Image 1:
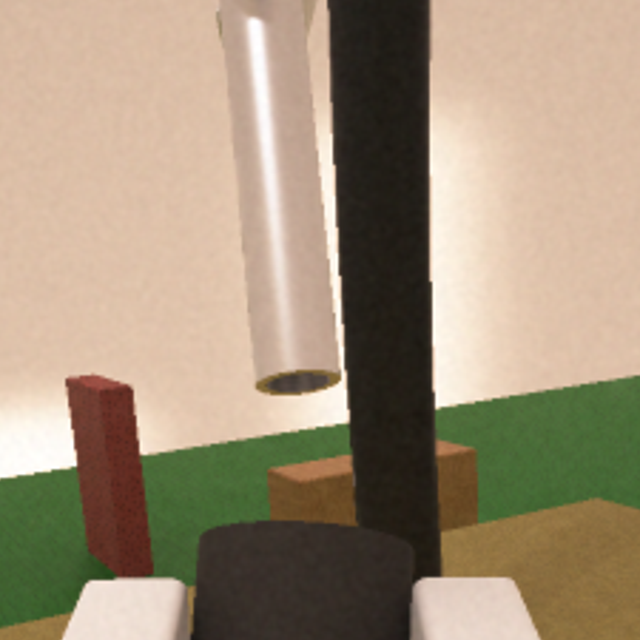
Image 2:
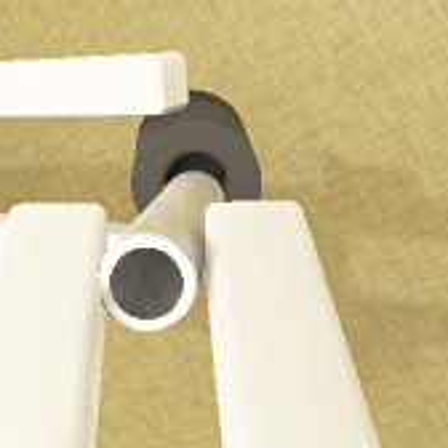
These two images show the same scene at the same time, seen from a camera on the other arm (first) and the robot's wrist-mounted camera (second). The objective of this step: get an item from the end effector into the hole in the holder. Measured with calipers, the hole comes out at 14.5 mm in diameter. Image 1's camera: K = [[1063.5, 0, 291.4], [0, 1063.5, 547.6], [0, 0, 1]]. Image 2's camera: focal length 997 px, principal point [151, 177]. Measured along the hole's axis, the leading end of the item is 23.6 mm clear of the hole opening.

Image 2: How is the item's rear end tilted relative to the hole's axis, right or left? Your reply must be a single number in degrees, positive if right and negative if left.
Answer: -6
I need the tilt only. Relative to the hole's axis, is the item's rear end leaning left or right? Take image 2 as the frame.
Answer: left
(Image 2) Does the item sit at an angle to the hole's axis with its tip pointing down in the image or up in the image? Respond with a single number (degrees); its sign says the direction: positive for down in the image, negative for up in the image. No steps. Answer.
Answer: 8
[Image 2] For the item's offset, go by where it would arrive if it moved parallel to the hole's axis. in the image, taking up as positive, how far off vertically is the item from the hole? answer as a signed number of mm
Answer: +2 mm
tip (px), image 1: [298, 383]
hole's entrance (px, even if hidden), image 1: [306, 546]
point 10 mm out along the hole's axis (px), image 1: [310, 477]
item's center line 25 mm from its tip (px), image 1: [282, 217]
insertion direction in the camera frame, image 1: [-0.06, 0.98, -0.21]
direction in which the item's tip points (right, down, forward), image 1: [0.09, 0.99, -0.13]
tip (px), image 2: [193, 201]
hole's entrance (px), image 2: [196, 184]
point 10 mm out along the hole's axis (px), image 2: [197, 195]
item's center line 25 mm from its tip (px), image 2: [184, 218]
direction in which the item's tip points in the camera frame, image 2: [0.11, -0.10, 0.99]
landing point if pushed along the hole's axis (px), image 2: [191, 174]
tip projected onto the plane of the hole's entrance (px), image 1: [288, 544]
